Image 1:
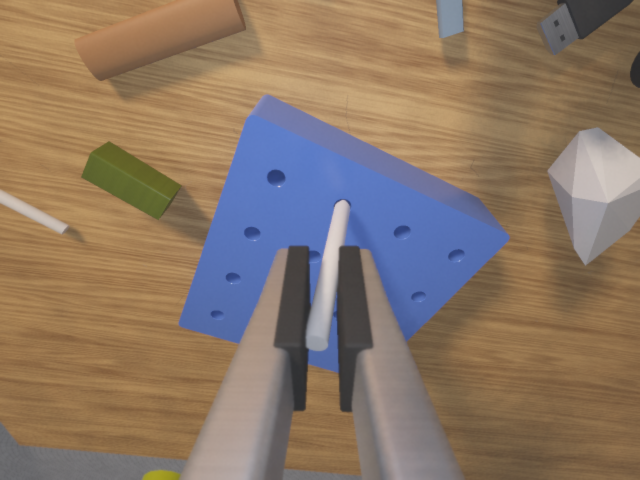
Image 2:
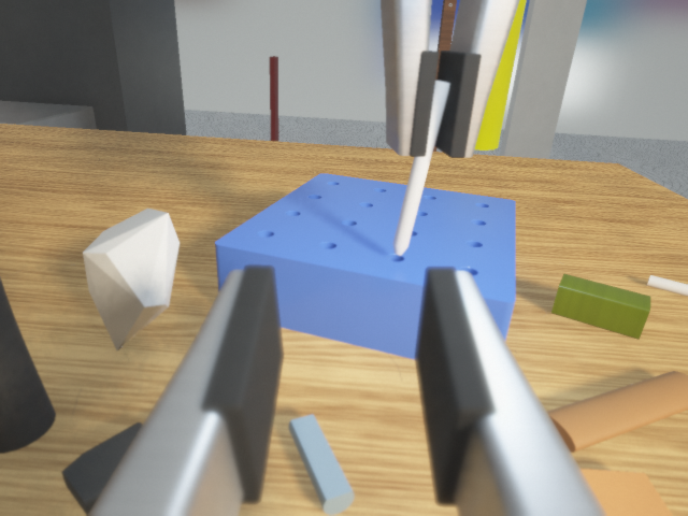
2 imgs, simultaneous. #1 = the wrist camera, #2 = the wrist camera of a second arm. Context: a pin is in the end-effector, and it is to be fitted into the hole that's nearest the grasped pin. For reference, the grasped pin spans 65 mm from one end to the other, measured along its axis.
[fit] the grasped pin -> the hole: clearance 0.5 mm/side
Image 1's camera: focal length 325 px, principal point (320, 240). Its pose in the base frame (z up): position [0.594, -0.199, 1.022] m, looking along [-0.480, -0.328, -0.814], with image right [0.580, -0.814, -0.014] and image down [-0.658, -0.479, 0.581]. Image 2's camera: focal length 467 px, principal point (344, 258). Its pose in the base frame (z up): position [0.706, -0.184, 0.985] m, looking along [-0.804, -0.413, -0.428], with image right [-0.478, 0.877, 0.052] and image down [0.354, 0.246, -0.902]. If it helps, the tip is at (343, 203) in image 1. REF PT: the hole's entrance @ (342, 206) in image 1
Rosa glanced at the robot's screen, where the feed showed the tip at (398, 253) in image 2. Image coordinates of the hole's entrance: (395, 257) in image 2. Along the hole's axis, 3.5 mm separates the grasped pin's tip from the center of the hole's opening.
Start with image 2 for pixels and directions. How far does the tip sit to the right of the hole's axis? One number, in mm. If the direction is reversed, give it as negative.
0.9
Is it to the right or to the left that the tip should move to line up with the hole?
left
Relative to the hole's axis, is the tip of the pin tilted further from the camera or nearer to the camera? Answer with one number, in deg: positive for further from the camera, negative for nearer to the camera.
-4
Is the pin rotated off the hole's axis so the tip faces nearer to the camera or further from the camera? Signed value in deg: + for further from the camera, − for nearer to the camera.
-4
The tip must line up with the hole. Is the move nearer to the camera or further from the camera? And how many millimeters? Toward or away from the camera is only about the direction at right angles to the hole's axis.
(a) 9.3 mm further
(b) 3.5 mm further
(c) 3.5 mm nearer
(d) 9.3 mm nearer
b
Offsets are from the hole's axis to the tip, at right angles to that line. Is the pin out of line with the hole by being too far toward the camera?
Yes
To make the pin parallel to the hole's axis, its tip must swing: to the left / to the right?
right
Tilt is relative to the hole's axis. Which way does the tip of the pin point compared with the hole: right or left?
Left
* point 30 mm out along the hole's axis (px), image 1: (346, 251)
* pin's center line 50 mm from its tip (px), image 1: (324, 297)
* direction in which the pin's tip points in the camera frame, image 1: [0.16, -0.61, 0.78]
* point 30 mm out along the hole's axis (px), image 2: (403, 185)
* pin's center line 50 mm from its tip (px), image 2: (430, 124)
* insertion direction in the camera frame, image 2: [-0.05, 0.90, 0.43]
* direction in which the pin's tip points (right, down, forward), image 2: [-0.19, 0.91, 0.37]
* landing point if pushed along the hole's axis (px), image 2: (397, 261)
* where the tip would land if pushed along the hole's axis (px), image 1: (343, 199)
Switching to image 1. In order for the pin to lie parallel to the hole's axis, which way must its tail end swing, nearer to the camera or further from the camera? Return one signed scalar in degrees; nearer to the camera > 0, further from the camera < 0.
1
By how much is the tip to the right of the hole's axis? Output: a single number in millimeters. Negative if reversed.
0.4
